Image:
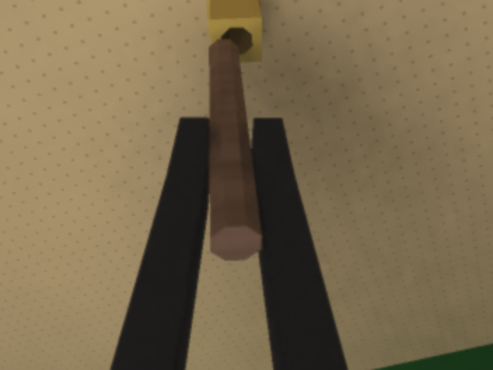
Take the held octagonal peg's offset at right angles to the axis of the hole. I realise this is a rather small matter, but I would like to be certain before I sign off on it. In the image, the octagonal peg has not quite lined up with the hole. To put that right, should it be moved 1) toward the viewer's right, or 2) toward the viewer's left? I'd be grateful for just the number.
1
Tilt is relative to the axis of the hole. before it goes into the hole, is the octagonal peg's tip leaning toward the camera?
no
